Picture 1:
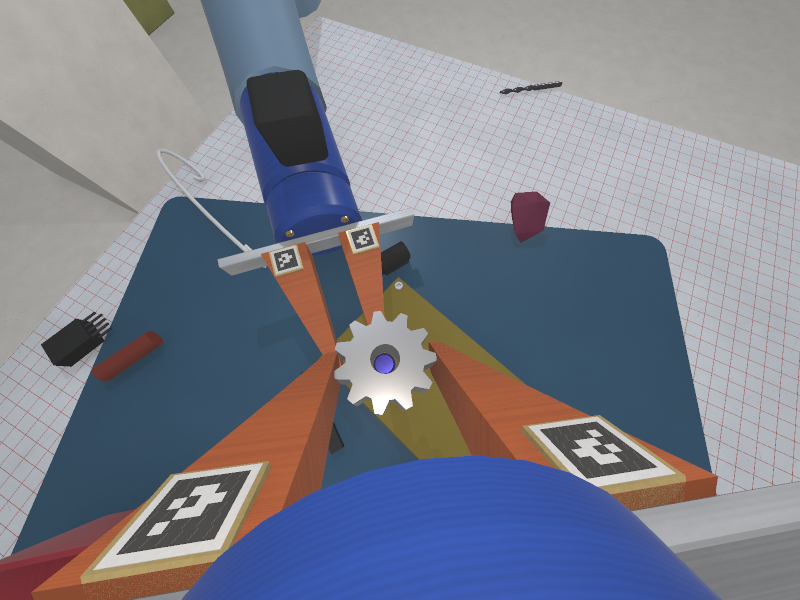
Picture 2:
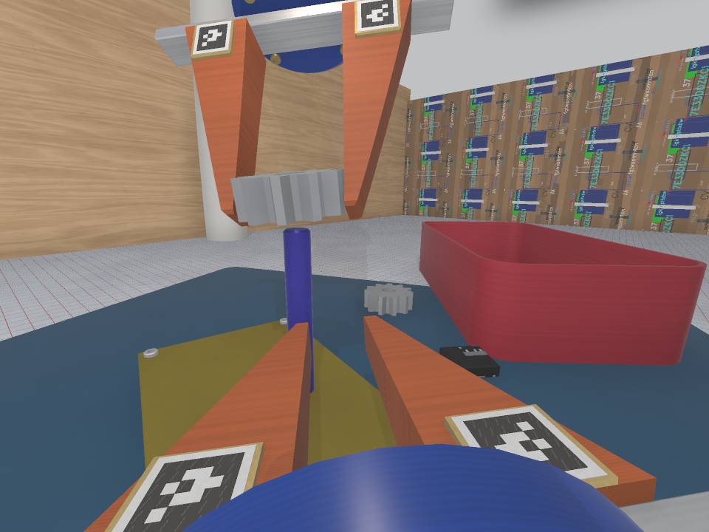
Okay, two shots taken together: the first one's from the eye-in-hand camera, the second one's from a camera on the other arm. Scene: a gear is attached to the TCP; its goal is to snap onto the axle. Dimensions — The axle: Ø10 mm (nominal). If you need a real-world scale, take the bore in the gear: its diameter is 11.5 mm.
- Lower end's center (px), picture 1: (385, 365)
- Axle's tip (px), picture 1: (384, 364)
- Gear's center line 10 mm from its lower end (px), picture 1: (385, 360)
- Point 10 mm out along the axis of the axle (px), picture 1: (382, 361)
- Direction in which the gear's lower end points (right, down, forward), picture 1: [-0.04, 0.41, 0.91]
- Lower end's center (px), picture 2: (295, 214)
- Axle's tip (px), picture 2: (296, 228)
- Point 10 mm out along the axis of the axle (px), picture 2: (295, 200)
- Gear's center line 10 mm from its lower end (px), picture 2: (291, 185)
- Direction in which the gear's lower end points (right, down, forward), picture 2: [0.08, 0.94, 0.33]
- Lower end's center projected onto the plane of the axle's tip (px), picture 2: (295, 228)
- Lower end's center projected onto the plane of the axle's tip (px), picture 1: (386, 366)
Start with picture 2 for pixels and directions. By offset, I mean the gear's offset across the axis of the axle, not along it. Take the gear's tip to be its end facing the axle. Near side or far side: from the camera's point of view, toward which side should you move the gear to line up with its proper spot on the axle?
Near side
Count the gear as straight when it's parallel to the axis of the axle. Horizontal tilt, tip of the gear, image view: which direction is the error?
Right
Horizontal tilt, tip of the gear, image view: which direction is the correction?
Left
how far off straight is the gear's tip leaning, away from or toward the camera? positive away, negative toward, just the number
+4.4°
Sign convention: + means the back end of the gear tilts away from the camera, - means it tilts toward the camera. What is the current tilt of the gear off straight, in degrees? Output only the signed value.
-4.4
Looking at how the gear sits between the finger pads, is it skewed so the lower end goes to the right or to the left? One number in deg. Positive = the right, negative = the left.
-0.5
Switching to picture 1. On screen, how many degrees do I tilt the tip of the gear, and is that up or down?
6.2°, up
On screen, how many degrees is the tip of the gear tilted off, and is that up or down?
6.2°, down
